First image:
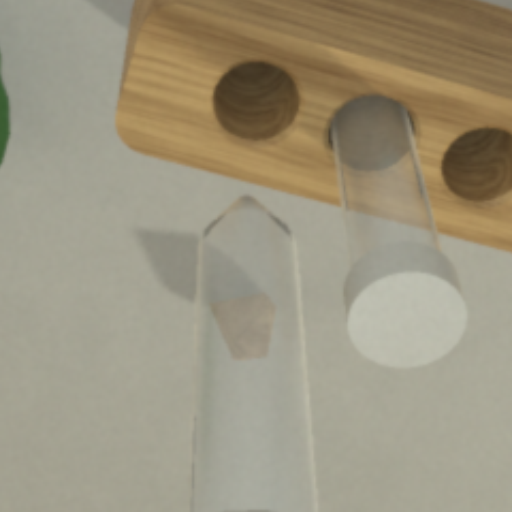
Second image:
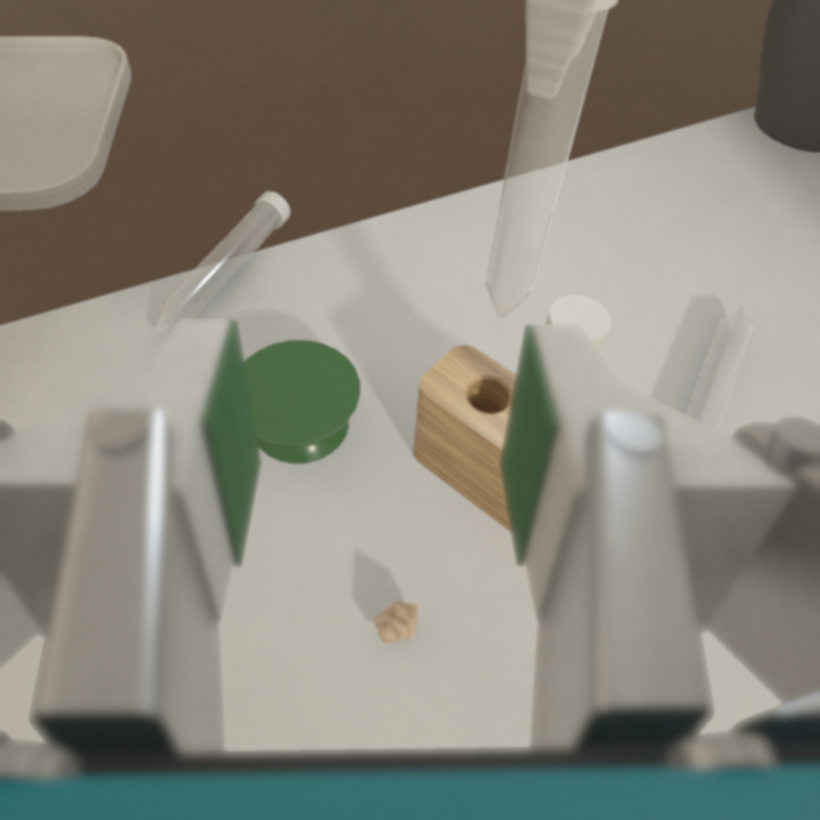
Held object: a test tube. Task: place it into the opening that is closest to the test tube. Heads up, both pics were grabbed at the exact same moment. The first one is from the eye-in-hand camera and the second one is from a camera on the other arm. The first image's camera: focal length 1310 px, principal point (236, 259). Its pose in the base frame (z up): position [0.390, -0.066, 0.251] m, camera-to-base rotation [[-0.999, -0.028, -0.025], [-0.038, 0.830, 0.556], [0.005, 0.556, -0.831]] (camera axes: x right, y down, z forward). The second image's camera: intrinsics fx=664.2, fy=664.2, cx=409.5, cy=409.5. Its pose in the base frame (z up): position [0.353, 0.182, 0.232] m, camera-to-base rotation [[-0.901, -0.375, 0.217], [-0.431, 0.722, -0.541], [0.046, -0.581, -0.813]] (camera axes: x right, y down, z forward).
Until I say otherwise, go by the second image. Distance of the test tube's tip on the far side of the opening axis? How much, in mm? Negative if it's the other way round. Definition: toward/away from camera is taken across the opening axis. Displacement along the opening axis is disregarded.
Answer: +3
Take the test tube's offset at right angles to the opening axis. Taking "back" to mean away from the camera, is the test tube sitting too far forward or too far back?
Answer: too far back
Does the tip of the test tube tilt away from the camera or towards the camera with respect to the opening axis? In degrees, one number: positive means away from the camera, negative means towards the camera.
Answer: 0
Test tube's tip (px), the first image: (246, 205)
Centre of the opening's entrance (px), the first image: (256, 104)
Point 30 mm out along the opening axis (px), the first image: (259, 192)
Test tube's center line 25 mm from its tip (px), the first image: (248, 303)
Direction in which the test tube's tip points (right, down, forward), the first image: [-0.01, -0.56, 0.83]
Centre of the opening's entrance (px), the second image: (489, 394)
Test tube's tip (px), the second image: (502, 313)
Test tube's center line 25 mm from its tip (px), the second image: (516, 251)
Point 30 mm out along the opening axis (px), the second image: (502, 337)
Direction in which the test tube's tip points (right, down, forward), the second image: [-0.05, 0.58, 0.81]
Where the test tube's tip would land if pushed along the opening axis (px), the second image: (485, 387)
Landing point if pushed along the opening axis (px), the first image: (243, 91)
